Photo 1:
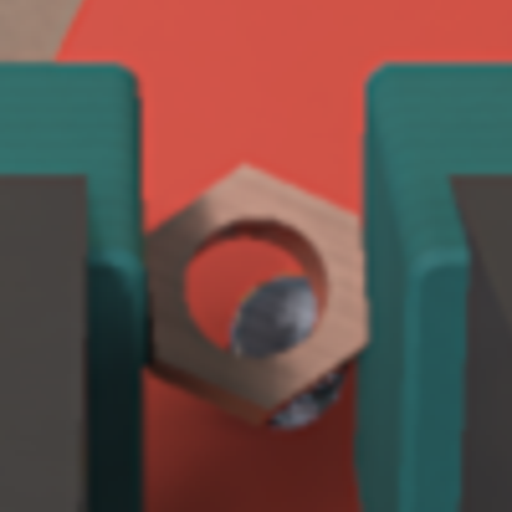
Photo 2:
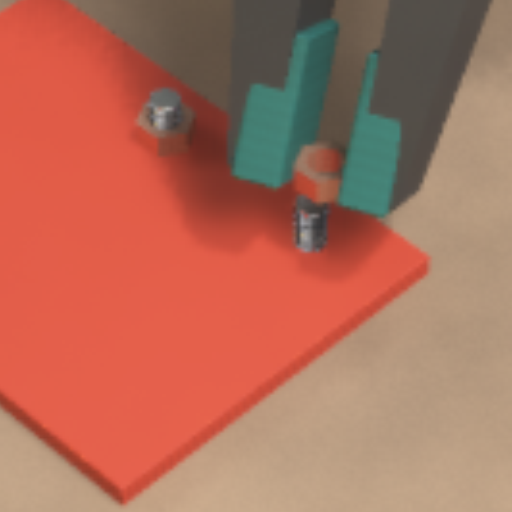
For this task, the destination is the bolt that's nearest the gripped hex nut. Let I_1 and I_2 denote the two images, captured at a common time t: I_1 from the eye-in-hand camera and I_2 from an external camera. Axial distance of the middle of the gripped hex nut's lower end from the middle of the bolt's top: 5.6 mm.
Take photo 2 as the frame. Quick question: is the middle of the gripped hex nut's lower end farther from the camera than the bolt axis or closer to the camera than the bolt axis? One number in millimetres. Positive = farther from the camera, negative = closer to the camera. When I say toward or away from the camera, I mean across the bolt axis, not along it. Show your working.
Lower end at (326, 183), bolt at (311, 202)
Gap along the axis ≈ 5.6 mm
Pushed straight on, it lands at (325, 206)
Its miss has a component of 3.3 px closer to the camera
Scale that way ≈ 4.14 px/mm
Offset = 3.3 / 4.14 = 0.8 mm
=> -0.8
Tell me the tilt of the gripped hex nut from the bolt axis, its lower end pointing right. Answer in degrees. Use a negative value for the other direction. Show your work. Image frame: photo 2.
Lower end at (326, 183)
10 mm back along its center line: (324, 139)
If it were straight, that would be at (327, 141)
The difference has a component of 3.4 px left
At about 5.97 px/mm, that's 3.4 / 5.97 = 0.6 mm
Its tail end leans asin(0.6 / 10) = 3° that way, so its lower end points right
=> +3
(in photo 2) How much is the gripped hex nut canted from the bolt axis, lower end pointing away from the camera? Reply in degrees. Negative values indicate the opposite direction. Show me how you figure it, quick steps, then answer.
Lower end at (326, 183)
10 mm back along its center line: (324, 139)
If it were straight, that would be at (327, 141)
The difference has a component of 2.0 px farther from the camera
At about 4.18 px/mm, that's 2.0 / 4.18 = 0.5 mm
Its tail end leans asin(0.5 / 10) = 3° that way, so its lower end points closer to the camera
=> -3
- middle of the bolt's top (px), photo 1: (293, 332)
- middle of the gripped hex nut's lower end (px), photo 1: (245, 307)
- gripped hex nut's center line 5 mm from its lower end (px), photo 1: (257, 287)
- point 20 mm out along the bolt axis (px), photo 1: (317, 237)
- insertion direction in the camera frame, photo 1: [0.00, 0.20, 0.98]
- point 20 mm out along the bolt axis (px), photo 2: (314, 117)
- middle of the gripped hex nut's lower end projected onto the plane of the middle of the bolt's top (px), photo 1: (241, 331)
